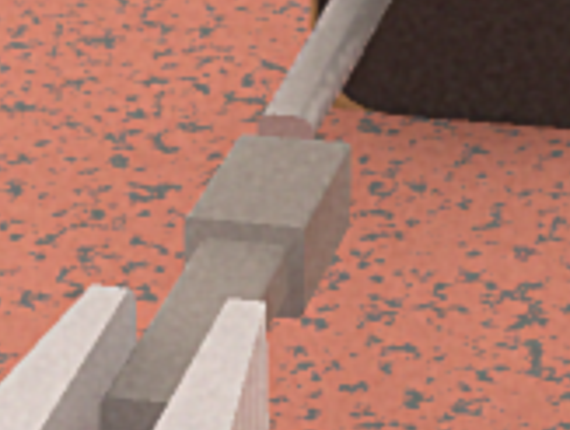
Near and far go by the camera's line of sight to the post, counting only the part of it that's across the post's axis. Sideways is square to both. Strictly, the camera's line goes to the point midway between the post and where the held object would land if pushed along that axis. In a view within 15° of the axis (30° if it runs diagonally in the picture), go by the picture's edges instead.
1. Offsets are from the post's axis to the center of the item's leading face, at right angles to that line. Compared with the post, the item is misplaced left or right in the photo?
Right
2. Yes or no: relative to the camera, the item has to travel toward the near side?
No
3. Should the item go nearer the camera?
No
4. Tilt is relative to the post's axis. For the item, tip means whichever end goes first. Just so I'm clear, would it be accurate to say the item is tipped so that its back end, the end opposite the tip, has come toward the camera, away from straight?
Yes
